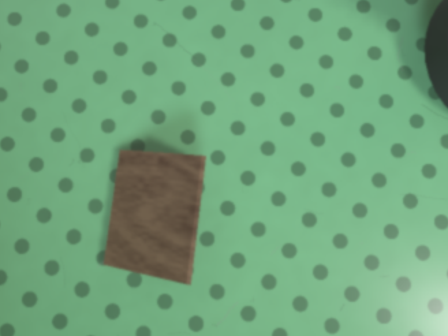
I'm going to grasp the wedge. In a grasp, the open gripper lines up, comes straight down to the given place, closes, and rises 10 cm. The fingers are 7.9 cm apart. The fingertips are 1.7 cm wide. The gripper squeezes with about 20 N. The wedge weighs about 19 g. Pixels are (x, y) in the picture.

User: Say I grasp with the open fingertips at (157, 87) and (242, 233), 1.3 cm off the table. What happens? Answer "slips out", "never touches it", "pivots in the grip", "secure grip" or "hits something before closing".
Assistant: slips out
